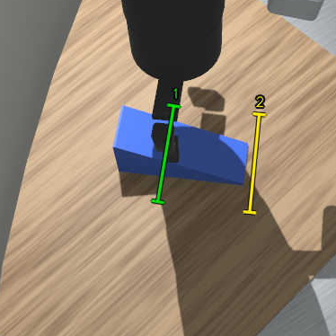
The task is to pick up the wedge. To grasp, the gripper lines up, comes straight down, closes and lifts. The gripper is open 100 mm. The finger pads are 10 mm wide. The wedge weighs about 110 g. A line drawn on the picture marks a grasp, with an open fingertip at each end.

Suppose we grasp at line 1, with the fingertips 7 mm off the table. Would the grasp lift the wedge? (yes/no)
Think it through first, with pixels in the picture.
Open fingertips: [157, 201] and [173, 105]
Way in: clear.
The fingers overlap it by 25 mm from their tips.
Width at the pads: 41 mm
Once gripped, the pads press on it head-on.
Weight: about 110 g
Center of mass: [165, 147], 1 mm horizontally from the middle of where it's gripped
The pads can hold that.
Answer: yes
